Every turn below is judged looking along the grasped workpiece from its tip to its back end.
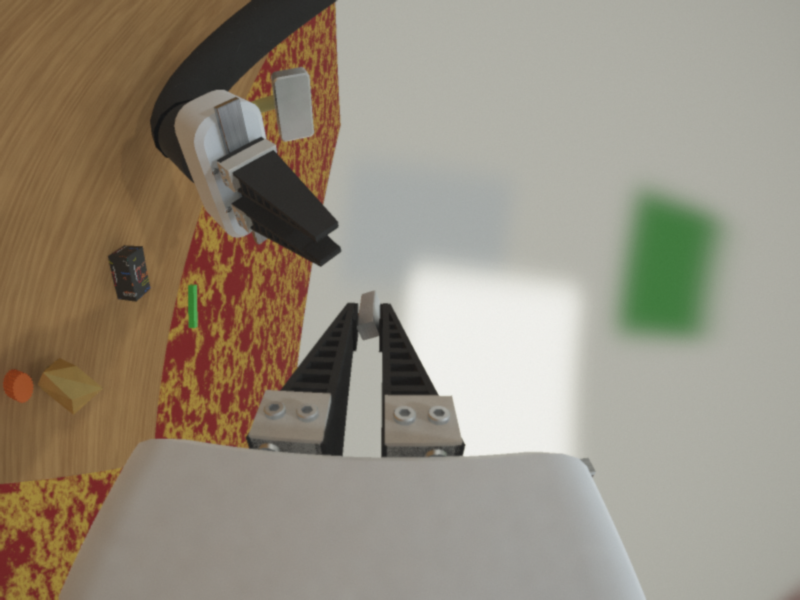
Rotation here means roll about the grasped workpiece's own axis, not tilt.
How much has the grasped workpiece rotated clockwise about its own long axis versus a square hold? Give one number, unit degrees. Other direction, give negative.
20
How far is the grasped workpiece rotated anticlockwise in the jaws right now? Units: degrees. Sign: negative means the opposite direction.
-20
